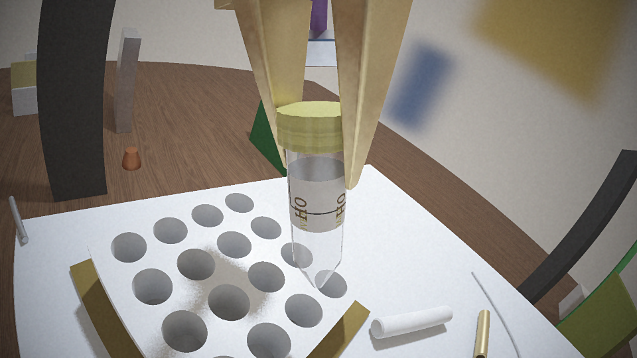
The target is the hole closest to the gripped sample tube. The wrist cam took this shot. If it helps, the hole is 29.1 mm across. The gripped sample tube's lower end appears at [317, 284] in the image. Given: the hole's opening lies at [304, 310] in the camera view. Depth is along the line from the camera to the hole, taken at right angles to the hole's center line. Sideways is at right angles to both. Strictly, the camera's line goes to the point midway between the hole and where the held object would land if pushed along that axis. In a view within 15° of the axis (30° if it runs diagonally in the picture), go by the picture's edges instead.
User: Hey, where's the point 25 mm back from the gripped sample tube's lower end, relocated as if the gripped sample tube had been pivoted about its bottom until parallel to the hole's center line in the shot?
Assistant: [334, 258]

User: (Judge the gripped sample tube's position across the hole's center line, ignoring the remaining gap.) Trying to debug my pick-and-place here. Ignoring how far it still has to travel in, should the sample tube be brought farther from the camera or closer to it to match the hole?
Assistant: Farther

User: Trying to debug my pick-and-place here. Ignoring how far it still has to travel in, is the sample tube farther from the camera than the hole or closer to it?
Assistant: Closer

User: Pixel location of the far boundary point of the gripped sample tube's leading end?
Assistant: [319, 280]

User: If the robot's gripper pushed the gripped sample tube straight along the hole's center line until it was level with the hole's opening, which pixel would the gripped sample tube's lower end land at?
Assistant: [294, 317]

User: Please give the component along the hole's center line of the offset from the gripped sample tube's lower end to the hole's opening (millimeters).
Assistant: 44

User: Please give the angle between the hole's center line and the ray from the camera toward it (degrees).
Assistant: 35

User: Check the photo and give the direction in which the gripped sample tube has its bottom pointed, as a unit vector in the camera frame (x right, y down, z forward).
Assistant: [0.00, 0.89, 0.45]

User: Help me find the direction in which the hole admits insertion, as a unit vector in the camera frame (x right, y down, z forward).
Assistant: [-0.36, 0.80, 0.48]

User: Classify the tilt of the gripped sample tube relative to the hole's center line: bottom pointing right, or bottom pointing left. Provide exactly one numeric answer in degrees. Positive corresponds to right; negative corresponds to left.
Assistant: 21

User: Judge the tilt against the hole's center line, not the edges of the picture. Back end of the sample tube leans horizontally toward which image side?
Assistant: Left
